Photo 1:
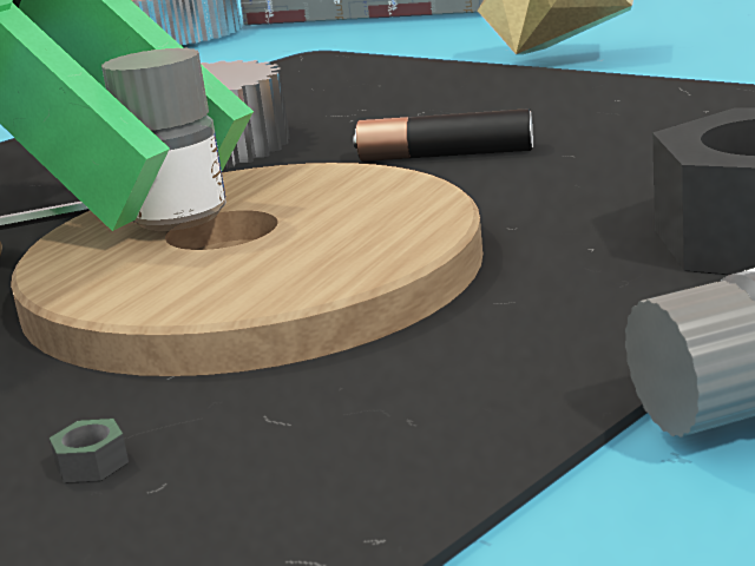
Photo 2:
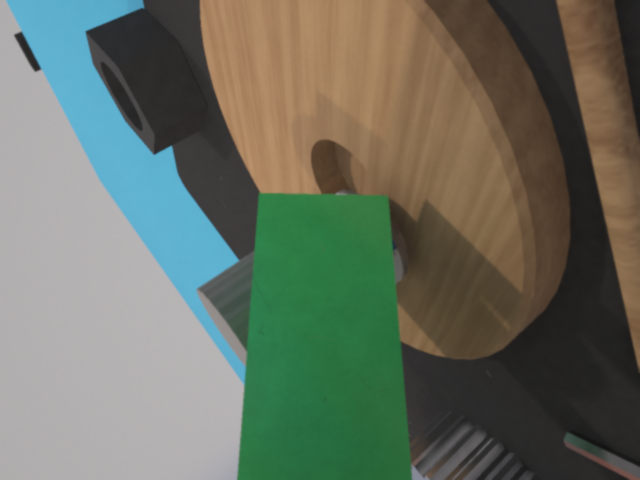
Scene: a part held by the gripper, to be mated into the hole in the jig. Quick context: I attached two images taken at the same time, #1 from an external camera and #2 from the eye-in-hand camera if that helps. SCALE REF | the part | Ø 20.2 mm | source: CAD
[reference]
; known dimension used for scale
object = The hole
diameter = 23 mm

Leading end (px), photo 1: (179, 217)
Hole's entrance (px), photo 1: (221, 229)
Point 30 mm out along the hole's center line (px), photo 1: (197, 84)
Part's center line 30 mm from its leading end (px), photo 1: (153, 74)
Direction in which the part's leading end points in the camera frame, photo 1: [0.11, 0.92, 0.37]
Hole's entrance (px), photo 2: (347, 191)
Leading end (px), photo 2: (376, 231)
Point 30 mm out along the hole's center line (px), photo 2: (219, 276)
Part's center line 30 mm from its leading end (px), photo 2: (244, 325)
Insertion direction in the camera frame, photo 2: [0.77, -0.53, 0.34]
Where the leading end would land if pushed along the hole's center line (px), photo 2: (383, 226)
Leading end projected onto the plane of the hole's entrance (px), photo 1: (180, 225)
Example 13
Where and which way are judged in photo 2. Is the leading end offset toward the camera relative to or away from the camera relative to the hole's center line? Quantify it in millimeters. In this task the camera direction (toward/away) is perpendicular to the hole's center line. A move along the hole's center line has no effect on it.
Toward, 4.5 mm
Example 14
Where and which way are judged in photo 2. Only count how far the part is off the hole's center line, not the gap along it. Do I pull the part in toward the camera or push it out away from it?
Push it out away from the camera, 4.5 mm.
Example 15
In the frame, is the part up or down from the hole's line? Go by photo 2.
It's down from the line in the frame.
